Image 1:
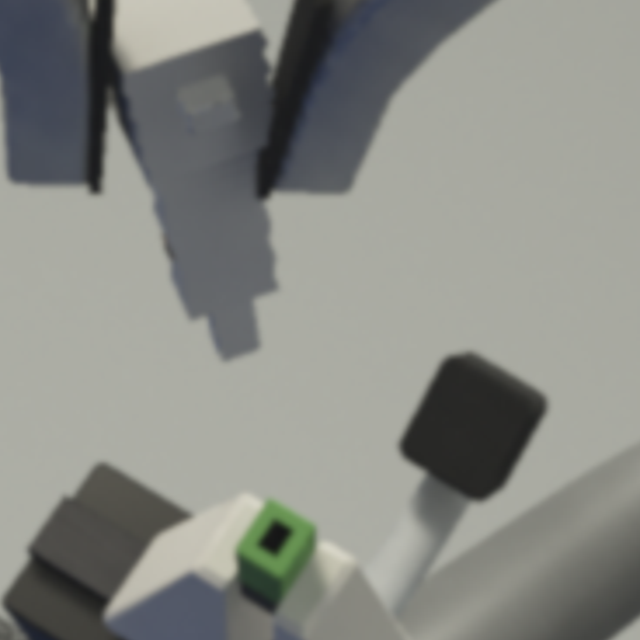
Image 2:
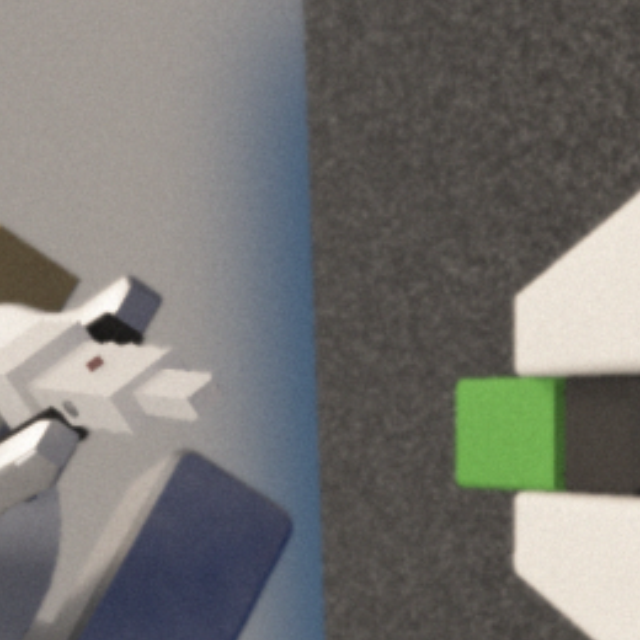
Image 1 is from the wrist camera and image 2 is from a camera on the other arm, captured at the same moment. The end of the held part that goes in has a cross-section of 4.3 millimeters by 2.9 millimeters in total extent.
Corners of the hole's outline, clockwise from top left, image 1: x=274, y=517, x=295, y=530, x=276, y=558, x=255, y=545
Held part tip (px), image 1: x=237, y=347
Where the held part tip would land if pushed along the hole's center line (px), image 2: x=508, y=390
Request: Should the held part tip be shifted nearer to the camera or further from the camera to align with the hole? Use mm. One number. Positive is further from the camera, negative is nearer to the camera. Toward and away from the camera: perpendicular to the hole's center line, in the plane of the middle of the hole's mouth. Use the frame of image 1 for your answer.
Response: -1.9
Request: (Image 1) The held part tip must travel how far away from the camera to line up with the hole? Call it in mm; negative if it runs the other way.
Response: -1.9
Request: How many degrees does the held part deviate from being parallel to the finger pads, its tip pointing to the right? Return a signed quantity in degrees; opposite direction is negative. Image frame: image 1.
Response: 12
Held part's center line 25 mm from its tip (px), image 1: x=211, y=210
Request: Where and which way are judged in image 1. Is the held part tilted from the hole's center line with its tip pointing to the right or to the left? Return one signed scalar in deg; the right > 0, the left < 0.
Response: 2
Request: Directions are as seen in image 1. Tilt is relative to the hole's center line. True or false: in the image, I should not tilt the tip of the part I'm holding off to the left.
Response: False
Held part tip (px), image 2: x=205, y=397
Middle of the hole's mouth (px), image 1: x=275, y=537
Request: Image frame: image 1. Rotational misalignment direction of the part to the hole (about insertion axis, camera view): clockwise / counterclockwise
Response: clockwise
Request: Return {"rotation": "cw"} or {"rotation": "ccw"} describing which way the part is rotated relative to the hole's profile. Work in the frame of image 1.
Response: {"rotation": "cw"}
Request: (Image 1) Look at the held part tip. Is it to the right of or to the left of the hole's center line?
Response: Left
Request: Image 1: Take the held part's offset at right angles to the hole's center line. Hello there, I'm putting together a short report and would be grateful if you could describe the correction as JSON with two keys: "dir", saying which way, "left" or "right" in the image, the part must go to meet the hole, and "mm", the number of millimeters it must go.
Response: {"dir": "right", "mm": 2.6}
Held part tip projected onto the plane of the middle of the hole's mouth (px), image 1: x=255, y=525
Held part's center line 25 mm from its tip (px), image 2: x=108, y=385
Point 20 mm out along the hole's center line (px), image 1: x=272, y=488
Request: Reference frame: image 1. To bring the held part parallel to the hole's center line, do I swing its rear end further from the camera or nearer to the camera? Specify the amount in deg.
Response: Nearer, 3 degrees
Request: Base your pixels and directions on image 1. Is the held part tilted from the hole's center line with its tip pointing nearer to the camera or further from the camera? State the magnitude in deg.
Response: Nearer, 3 degrees
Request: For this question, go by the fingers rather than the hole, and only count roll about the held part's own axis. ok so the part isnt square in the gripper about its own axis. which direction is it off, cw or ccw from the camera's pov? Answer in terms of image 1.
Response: ccw
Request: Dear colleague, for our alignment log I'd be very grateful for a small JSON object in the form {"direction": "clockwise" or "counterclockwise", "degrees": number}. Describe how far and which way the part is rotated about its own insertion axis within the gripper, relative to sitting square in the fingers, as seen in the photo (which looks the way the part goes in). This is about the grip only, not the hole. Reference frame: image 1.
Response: {"direction": "counterclockwise", "degrees": 18}
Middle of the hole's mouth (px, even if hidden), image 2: x=507, y=433
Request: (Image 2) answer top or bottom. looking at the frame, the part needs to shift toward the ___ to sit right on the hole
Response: bottom
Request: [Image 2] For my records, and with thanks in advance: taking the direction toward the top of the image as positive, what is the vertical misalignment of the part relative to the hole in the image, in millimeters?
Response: +3.3 mm
